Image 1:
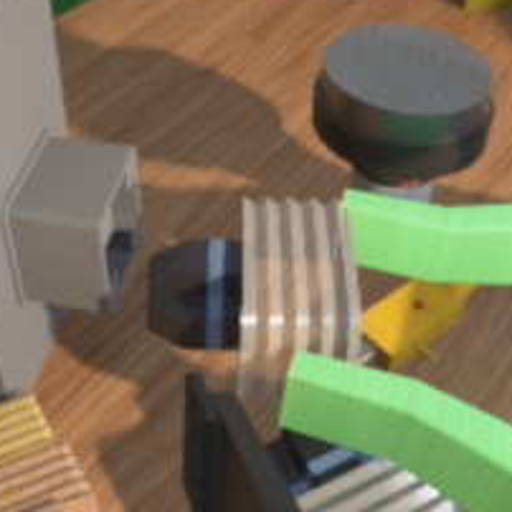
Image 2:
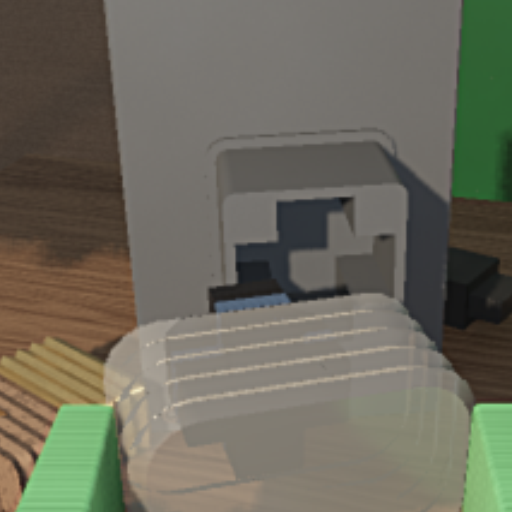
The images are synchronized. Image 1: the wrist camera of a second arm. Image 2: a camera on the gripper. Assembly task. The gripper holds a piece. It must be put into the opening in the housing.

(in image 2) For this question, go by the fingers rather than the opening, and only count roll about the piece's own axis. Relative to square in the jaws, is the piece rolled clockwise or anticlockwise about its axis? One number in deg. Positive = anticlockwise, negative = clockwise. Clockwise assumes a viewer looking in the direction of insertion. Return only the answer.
0
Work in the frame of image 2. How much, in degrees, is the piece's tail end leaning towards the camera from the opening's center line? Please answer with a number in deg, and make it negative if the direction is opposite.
-2
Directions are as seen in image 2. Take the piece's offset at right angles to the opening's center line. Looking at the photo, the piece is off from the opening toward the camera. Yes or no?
No
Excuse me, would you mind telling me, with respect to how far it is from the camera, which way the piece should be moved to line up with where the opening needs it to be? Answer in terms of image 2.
Nearer the camera
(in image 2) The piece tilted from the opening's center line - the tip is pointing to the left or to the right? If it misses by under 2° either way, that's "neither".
left
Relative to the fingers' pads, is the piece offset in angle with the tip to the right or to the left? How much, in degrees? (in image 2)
left, 16°
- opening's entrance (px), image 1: (122, 230)
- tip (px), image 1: (149, 293)
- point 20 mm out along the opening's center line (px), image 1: (197, 240)
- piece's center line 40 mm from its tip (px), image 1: (310, 296)
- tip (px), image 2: (231, 330)
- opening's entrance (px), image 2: (316, 274)
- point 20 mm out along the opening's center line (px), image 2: (331, 324)
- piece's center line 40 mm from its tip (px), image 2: (294, 454)
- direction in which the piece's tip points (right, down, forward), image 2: [-0.26, -0.50, 0.83]
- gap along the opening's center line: 11.5 mm
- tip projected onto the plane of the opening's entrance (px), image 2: (227, 301)
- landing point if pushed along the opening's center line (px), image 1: (106, 286)
